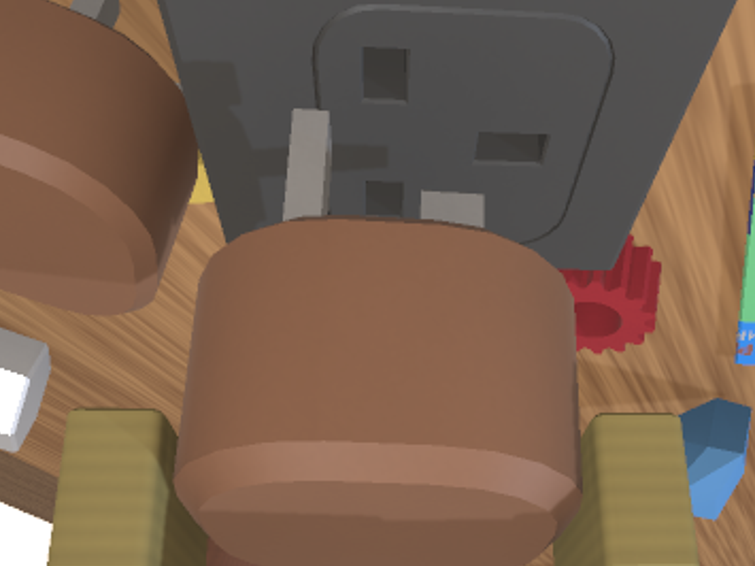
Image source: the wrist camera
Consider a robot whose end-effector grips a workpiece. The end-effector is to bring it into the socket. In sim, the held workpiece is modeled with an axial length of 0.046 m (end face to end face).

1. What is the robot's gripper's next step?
Tilt the workpiece's rear end 2° to the right, pivoting on its tip. Move the workpiece 8 mm to the right. Then slide it straight in.

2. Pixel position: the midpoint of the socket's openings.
(454, 147)

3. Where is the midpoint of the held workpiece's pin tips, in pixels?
(394, 196)

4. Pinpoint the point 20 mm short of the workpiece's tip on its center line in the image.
(388, 331)

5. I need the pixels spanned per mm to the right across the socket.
7.5

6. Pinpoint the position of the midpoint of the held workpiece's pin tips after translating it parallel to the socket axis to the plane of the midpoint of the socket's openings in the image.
(393, 146)

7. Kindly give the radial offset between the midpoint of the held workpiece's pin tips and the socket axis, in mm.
8 mm
